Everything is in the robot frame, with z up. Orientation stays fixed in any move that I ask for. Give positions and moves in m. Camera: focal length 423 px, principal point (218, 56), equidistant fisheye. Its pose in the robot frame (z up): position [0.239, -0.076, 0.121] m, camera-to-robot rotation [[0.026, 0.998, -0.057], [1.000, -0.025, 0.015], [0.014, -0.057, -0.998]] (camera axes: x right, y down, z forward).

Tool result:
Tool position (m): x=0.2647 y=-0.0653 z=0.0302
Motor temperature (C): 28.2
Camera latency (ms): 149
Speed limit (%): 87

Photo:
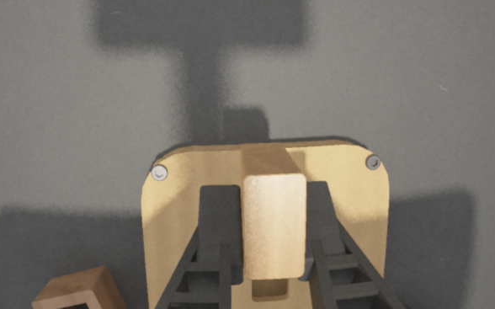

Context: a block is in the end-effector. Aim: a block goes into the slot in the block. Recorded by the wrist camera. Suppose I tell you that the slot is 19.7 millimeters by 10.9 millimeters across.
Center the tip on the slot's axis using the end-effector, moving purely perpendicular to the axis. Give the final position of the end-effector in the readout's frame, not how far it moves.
x=0.2953 y=-0.0614 z=0.0302

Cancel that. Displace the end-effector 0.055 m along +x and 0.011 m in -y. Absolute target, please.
x=0.3197 y=-0.0763 z=0.0302
